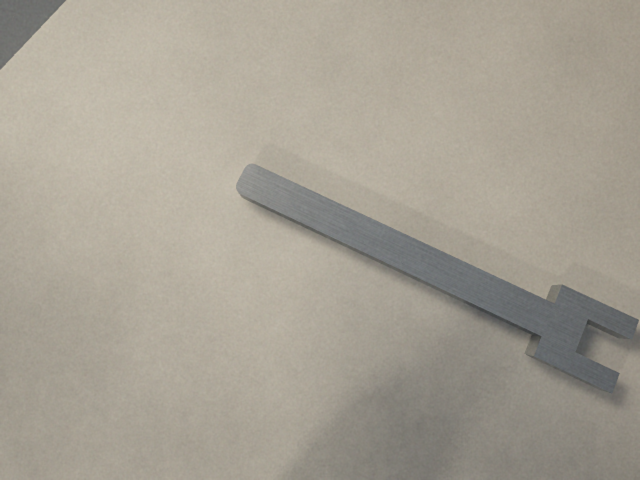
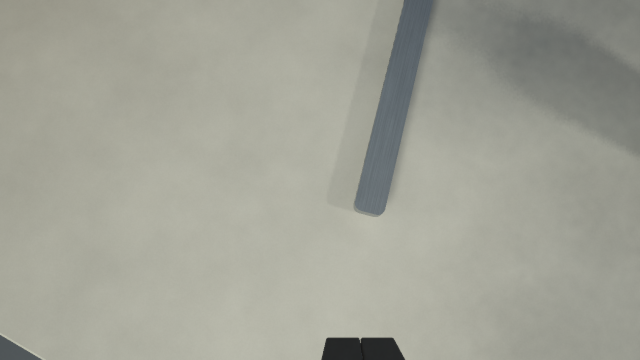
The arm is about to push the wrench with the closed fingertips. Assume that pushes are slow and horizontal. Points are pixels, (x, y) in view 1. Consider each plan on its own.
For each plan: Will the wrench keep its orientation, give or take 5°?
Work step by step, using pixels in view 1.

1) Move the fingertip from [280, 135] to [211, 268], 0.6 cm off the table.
Center of mass: [442, 272]
Looking along the push, its line passes 12.0 cm right of the center of mass.
Pushing on the right turns it counterclockwise.
Answer: No.

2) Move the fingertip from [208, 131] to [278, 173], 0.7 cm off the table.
Center of mass: [442, 272]
The line of the push goes through the center of mass.
That leaves almost no lever to turn it.
Answer: Yes.
